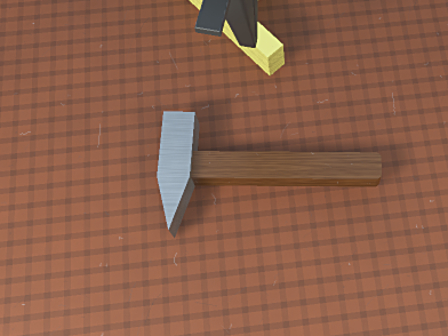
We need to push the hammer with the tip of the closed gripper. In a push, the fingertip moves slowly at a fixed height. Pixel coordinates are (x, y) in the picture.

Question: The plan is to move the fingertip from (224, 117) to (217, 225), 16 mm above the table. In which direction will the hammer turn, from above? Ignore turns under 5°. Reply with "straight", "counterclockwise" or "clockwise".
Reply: clockwise
